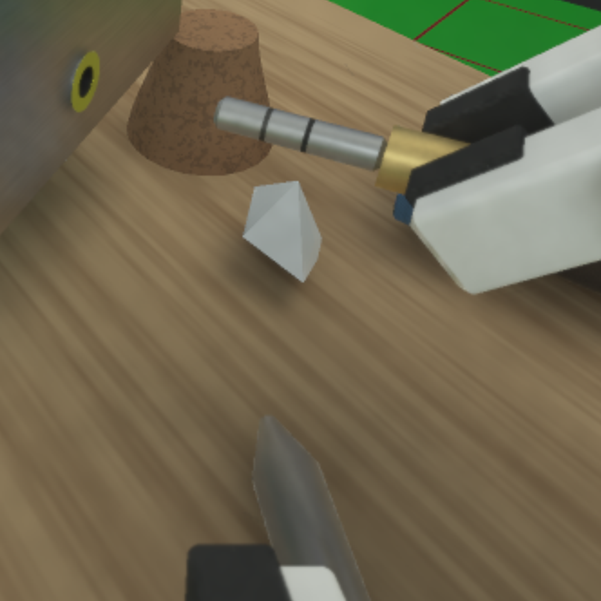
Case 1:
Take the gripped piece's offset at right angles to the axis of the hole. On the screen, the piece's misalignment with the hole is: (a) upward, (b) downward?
(a) upward
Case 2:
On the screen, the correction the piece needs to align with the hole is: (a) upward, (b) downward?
(b) downward
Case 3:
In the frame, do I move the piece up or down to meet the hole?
down
